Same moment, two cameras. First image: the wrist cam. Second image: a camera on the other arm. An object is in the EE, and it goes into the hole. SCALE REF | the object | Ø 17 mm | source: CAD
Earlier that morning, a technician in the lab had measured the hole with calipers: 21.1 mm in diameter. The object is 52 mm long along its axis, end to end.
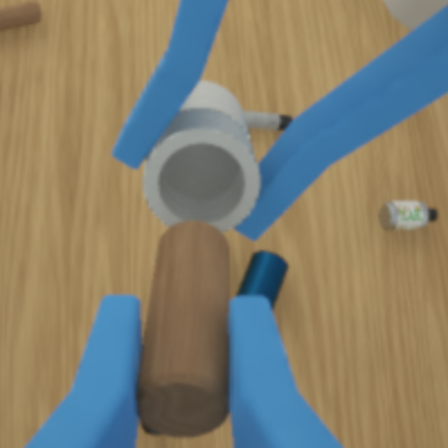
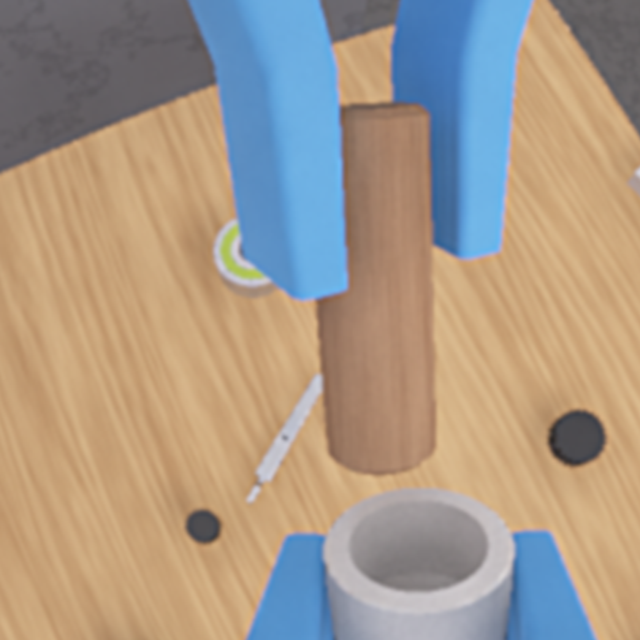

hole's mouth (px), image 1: [201, 184]
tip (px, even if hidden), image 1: [193, 248]
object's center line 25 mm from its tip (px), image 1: [188, 314]
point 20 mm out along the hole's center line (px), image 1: [203, 218]
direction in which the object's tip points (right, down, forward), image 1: [0.01, -0.43, 0.90]
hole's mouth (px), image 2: [418, 543]
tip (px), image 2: [382, 452]
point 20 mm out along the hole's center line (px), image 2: [417, 432]
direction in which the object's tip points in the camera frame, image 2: [0.02, 0.93, 0.37]
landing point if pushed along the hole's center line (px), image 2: [384, 495]
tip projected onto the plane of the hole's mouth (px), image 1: [193, 232]

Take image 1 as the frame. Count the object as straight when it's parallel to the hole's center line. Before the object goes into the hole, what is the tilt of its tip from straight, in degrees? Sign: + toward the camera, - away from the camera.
+6.4°

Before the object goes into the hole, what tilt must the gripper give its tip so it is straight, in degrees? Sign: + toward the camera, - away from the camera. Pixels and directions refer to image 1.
-6.4°

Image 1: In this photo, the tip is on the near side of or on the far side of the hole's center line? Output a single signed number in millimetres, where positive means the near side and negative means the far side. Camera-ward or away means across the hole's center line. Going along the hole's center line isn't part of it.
-12.9

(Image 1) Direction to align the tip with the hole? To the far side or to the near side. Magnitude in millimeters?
12.9 mm to the near side

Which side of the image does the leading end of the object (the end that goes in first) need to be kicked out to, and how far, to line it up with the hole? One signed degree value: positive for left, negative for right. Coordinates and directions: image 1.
3.0°

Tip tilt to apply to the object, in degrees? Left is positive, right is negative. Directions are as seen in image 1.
+3.0°

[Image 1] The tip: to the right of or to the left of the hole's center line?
left

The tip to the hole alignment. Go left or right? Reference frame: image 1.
right

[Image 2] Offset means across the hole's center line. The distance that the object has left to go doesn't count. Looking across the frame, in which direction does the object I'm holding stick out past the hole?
To the left.

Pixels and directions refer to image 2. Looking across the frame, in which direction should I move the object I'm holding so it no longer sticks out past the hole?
To the right.

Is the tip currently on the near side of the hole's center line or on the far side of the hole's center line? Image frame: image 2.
far side

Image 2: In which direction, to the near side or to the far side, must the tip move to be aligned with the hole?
near side
